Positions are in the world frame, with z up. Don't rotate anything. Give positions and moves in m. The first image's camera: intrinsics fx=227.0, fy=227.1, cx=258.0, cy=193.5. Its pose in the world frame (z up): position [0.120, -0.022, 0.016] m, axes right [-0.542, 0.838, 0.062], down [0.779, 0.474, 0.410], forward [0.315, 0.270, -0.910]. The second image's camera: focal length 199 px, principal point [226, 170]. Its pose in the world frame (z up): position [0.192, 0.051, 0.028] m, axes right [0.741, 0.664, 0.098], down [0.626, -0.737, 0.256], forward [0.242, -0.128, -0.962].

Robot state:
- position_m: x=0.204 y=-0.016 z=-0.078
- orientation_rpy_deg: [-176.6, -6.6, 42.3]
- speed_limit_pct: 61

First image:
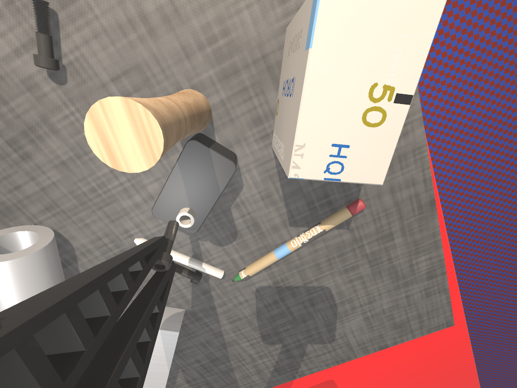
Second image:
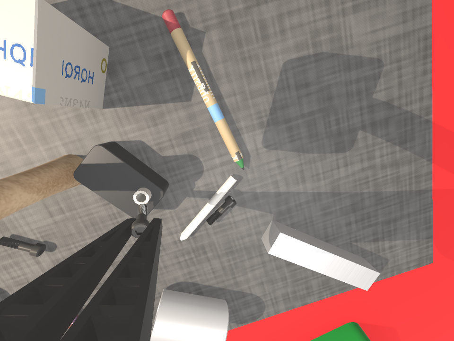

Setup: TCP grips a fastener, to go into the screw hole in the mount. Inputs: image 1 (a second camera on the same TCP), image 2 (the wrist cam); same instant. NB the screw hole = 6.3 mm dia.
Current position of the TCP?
x=0.204 y=-0.016 z=-0.078
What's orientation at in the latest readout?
[-176.6, -6.6, 42.3]
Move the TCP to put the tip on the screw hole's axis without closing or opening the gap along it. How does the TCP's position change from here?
x=-0.005 y=0.005 z=0.000
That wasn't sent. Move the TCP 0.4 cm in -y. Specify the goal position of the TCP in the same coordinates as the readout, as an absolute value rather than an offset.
x=0.204 y=-0.020 z=-0.078
